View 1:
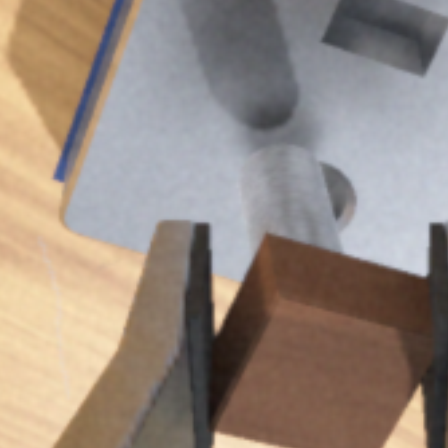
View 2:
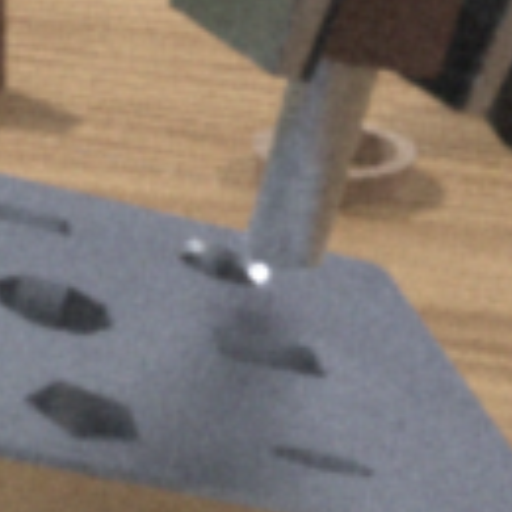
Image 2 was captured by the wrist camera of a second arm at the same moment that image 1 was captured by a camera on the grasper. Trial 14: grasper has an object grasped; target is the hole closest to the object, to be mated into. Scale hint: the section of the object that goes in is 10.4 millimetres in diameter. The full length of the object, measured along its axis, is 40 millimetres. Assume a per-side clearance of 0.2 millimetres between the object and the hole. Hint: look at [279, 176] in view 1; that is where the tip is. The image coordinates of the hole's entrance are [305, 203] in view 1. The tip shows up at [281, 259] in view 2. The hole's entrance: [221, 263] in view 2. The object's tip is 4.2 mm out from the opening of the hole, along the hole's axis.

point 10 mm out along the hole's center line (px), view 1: [307, 249]
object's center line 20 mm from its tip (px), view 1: [301, 272]
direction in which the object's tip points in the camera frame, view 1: [-0.14, -0.60, 0.79]
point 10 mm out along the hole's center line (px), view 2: [246, 192]
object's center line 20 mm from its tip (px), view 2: [322, 111]
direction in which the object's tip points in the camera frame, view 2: [-0.21, 0.85, 0.48]
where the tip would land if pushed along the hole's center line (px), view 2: [270, 288]
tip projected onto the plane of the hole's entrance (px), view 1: [278, 157]

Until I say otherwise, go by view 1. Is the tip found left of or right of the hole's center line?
left

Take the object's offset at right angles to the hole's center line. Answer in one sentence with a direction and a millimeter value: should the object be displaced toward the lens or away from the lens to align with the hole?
It should be displaced 6.9 mm away from the lens.

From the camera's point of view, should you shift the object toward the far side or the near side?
The far side

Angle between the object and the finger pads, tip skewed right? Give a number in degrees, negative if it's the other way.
-8

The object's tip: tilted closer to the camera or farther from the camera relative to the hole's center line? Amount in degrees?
0°

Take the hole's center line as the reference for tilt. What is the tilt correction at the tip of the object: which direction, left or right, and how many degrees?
Right, 6°
